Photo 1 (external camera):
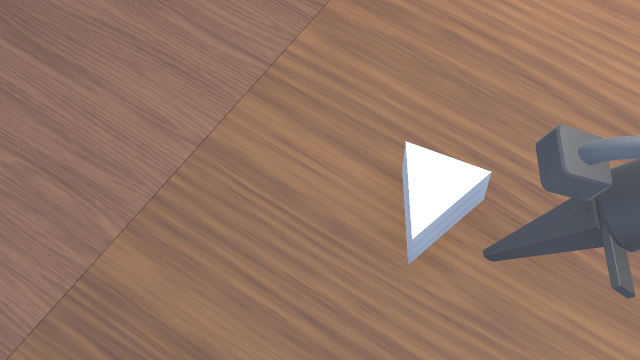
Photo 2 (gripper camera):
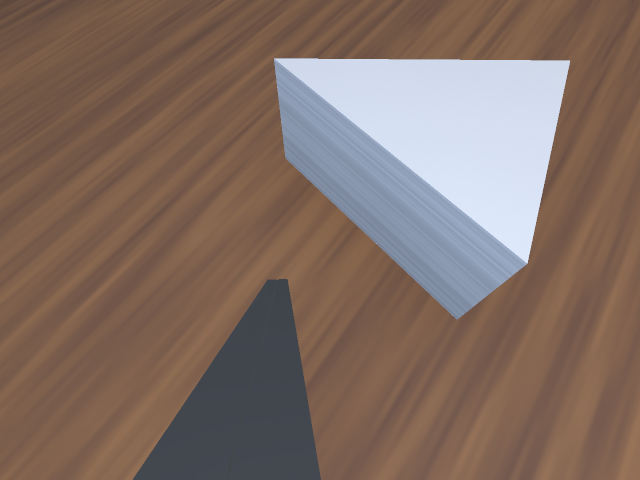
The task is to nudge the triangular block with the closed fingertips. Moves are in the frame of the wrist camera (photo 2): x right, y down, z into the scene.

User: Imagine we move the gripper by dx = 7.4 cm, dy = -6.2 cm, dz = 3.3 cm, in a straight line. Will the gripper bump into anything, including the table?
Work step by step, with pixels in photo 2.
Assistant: Path of the gripper's tip: (279, 295) to (497, 107)
Height above the table: 0.9 cm to 0.9 cm
After 3.3 cm, a finger hits the triangular block at (371, 207).
Answer: Yes.
